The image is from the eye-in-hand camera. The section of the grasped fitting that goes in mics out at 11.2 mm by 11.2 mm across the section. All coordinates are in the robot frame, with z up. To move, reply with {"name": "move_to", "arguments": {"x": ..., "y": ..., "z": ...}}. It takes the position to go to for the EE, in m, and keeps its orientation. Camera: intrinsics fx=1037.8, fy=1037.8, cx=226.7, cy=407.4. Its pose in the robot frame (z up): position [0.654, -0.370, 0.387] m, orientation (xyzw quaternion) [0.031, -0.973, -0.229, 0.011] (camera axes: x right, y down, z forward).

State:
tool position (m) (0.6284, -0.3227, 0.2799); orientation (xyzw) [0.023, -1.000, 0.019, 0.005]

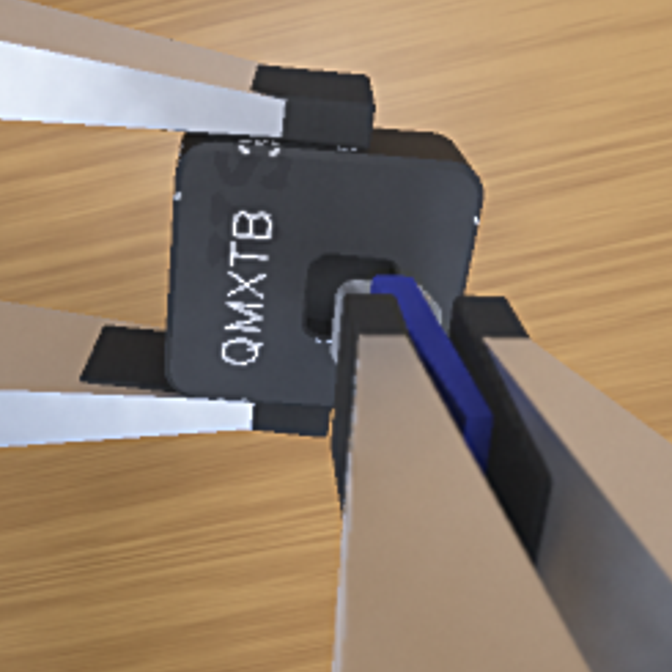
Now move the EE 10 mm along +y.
{"name": "move_to", "arguments": {"x": 0.6284, "y": -0.3127, "z": 0.2799}}
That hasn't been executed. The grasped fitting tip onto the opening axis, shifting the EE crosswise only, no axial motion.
{"name": "move_to", "arguments": {"x": 0.6304, "y": -0.3214, "z": 0.2798}}
